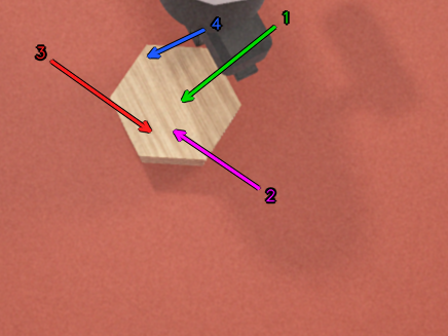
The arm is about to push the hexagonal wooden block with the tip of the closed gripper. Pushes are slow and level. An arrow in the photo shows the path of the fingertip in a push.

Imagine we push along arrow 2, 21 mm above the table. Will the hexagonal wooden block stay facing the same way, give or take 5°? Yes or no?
No
